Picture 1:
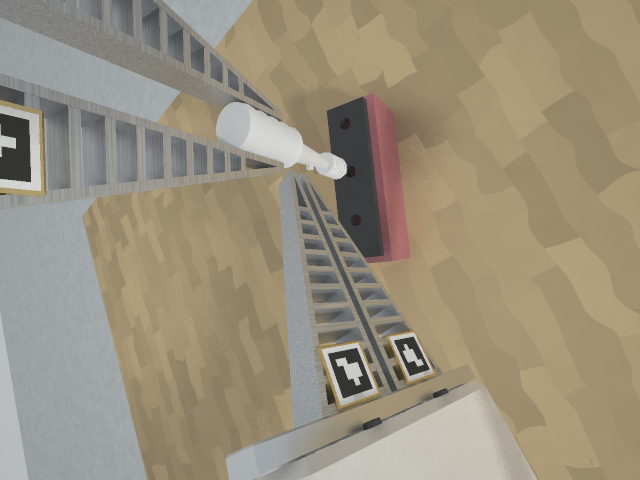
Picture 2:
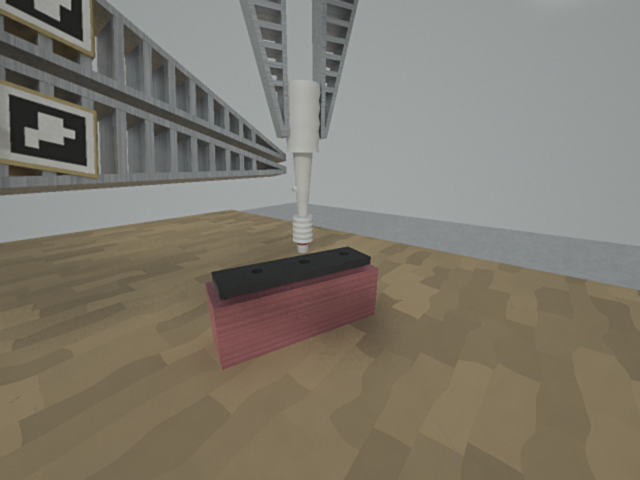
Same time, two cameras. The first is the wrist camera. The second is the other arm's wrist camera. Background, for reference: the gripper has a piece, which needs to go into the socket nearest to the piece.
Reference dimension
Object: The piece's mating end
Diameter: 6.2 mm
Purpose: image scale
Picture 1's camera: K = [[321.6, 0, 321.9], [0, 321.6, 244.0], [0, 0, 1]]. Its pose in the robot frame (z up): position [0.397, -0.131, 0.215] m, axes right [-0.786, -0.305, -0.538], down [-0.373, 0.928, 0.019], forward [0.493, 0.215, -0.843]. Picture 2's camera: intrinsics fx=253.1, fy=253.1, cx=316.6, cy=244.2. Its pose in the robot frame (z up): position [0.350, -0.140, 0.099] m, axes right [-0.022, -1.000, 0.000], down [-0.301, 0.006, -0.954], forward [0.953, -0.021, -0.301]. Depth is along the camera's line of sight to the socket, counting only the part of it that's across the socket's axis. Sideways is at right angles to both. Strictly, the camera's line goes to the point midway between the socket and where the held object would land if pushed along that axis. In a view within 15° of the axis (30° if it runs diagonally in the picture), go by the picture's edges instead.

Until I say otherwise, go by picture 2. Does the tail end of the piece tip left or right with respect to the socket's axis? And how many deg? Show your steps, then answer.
Tip at (302, 251)
50 mm back along its center line: (302, 165)
If it were straight, that would be at (301, 165)
The difference has a component of 1.4 px right
At about 1.83 px/mm, that's 1.4 / 1.83 = 0.8 mm
Its tail end leans asin(0.8 / 50) = 1° that way, so its tip points left
Answer: right, 1°

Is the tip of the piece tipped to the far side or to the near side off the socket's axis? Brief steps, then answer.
If it were straight, the piece would be seen about 71° from end-on
It's seen about 68° from end-on
Its tail end leans 71 - 68 = 3° to the near side, so its tip points to the far side
Answer: far side
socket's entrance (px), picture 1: (350, 171)
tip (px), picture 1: (342, 170)
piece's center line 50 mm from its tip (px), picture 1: (294, 151)
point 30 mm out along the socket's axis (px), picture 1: (323, 161)
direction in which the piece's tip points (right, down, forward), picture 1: [0.49, -0.02, 0.87]
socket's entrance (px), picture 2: (304, 261)
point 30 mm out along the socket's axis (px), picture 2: (303, 213)
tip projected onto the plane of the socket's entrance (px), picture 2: (303, 260)
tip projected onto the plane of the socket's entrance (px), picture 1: (347, 172)
